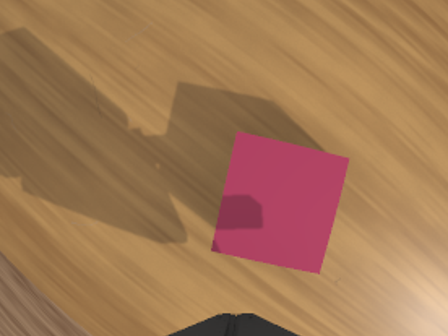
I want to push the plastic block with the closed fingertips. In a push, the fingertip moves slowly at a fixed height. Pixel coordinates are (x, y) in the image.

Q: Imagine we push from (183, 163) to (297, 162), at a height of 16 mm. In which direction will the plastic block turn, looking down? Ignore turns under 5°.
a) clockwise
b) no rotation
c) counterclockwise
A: a
